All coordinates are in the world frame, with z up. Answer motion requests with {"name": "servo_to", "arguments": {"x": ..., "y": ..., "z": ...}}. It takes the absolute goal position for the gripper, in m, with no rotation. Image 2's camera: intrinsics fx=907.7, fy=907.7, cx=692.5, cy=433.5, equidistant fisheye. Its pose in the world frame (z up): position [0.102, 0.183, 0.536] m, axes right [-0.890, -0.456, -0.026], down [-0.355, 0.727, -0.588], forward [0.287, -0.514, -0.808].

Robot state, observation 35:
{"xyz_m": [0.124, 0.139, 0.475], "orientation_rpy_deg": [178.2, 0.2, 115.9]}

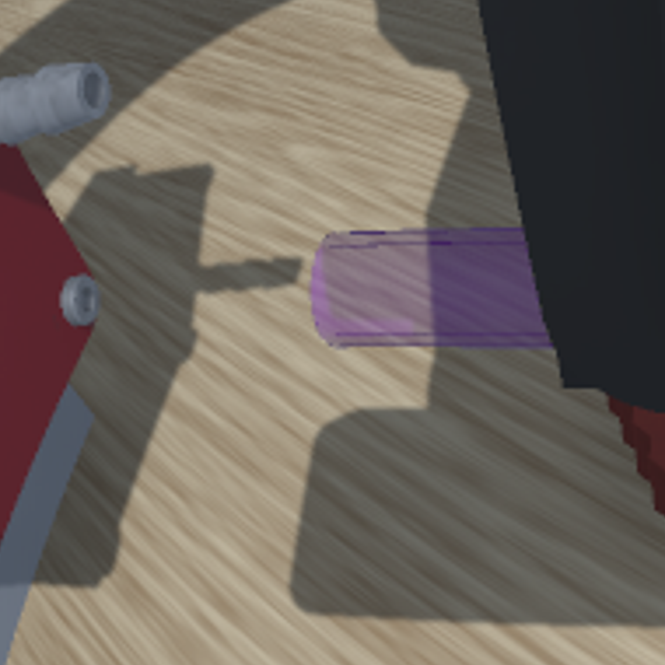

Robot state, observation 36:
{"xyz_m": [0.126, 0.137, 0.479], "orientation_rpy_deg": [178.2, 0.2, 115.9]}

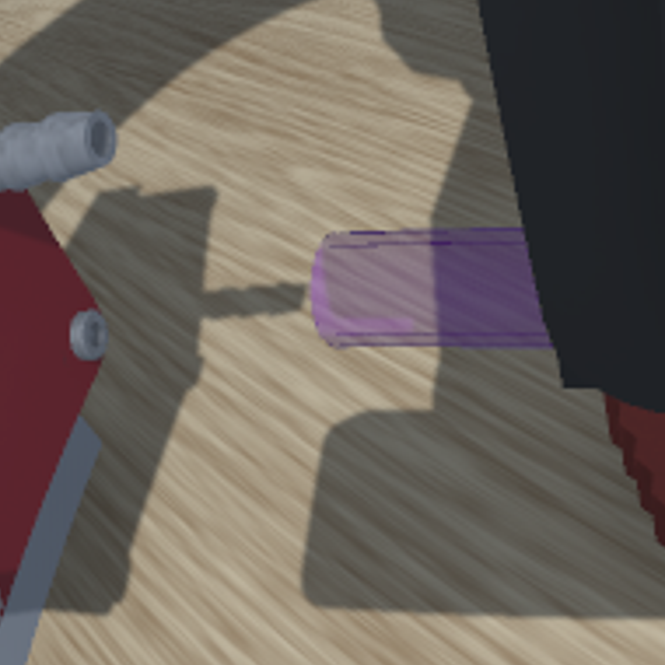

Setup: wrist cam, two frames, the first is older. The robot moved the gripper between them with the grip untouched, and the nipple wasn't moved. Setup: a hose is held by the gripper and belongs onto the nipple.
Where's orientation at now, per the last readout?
[178.2, 0.2, 115.9]

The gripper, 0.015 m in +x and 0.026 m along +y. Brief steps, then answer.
Now at [0.126, 0.137, 0.479]
Move by [0.015, 0.026, 0.000]
x: 0.126 + 0.015 = 0.141
y: 0.137 + 0.026 = 0.163
z: 0.479 + 0.000 = 0.479
Final answer: {"name": "servo_to", "arguments": {"x": 0.141, "y": 0.163, "z": 0.479}}
